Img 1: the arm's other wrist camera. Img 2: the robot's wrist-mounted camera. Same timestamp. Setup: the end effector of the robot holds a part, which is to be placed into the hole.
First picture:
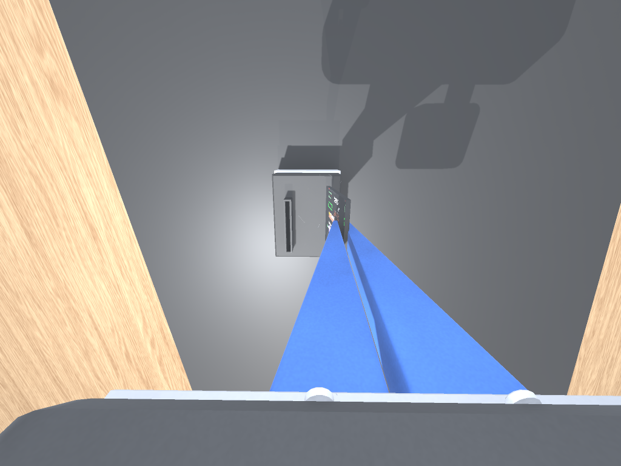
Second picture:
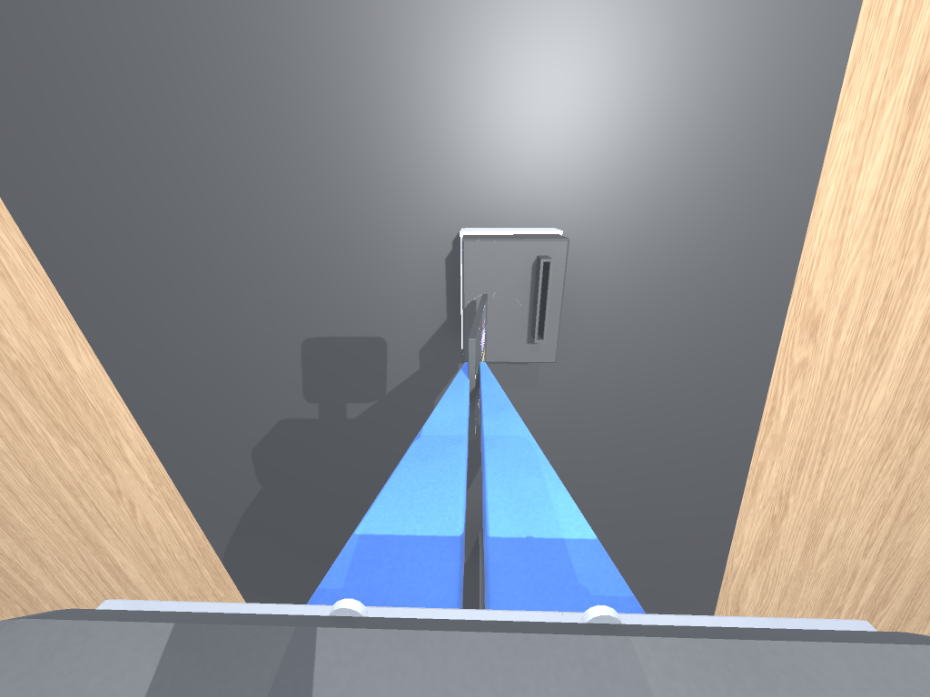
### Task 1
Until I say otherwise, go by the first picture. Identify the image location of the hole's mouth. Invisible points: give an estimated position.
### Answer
(287, 227)
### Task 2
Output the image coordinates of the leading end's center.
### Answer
(327, 214)
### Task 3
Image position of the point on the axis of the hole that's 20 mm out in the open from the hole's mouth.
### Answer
(285, 234)
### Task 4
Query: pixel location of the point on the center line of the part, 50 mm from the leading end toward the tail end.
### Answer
(339, 231)
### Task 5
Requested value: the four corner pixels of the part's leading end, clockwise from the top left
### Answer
(326, 185), (329, 185), (328, 240), (325, 240)
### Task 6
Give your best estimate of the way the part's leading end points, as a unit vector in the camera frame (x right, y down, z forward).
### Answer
[-0.09, -0.30, 0.95]
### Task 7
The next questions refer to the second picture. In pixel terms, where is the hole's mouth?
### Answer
(543, 303)
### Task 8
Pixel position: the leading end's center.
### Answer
(484, 333)
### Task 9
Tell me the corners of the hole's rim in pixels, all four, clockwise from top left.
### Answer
(543, 262), (550, 262), (543, 340), (537, 340)
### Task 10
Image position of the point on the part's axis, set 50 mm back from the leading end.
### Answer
(476, 371)
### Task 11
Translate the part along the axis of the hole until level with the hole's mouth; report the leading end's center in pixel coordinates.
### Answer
(484, 327)
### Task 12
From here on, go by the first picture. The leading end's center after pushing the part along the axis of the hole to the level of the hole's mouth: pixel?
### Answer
(326, 211)
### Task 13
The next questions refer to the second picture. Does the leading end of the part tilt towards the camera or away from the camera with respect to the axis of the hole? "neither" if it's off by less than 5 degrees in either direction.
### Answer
neither
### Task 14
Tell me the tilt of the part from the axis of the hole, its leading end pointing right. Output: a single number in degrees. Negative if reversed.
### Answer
+5.2
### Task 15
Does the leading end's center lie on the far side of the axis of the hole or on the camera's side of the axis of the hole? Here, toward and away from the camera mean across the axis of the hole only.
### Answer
Far side
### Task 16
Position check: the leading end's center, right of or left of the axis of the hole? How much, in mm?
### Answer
Left, 38.9 mm
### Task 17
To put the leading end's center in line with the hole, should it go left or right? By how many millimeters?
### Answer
Right, 38.9 mm
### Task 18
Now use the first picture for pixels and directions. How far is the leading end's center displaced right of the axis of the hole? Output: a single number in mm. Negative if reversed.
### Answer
+35.8
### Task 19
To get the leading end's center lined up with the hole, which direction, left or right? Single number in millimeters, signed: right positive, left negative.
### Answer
-35.8
